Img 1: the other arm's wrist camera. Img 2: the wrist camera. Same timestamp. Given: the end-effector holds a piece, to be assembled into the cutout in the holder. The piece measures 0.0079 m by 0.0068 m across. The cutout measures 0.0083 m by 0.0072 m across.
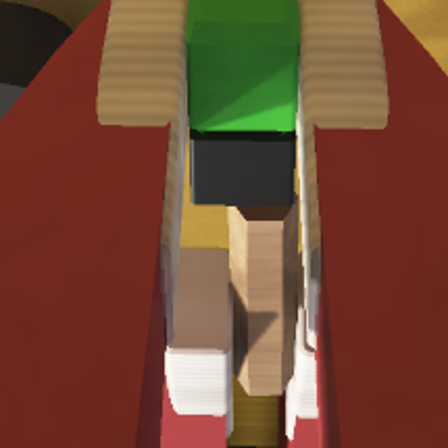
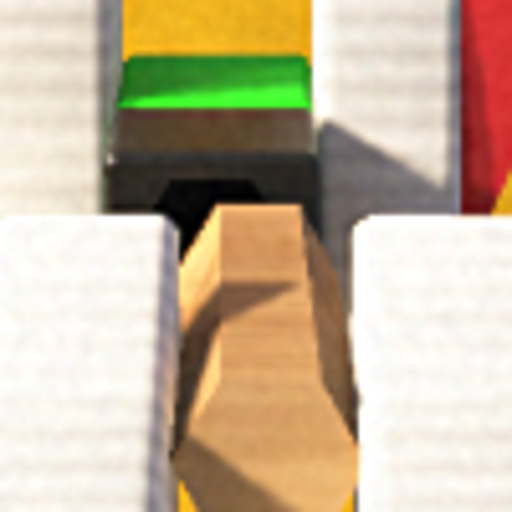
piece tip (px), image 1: [263, 197]
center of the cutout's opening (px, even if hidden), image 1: [242, 173]
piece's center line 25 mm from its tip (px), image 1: [264, 347]
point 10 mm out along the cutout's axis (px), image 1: [242, 235]
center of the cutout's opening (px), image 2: [211, 247]
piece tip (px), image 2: [257, 271]
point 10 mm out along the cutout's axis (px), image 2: [208, 308]
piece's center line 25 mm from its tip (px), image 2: [267, 430]
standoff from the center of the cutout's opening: 4 mm
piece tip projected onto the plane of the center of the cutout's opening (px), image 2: [257, 249]
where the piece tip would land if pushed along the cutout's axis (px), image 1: [264, 172]
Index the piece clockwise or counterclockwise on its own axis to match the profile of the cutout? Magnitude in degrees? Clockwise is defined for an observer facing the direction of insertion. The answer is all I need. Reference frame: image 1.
counterclockwise, 1°
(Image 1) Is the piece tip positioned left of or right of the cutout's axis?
right
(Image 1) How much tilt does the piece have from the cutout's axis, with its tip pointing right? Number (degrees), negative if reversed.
-1
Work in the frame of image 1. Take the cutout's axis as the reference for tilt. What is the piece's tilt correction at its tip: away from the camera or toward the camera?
The tip needs 2° toward the camera.
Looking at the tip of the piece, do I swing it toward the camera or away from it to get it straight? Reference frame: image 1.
Toward
